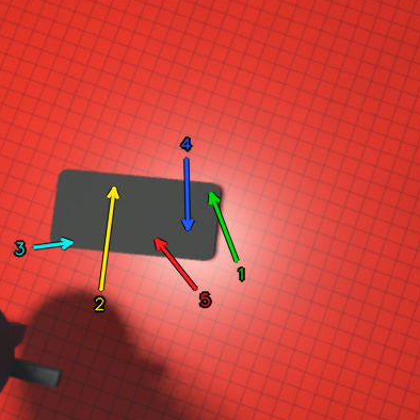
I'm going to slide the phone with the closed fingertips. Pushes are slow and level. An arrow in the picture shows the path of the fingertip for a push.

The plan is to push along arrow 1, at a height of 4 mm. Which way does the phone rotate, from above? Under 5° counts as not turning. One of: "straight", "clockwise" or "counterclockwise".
counterclockwise
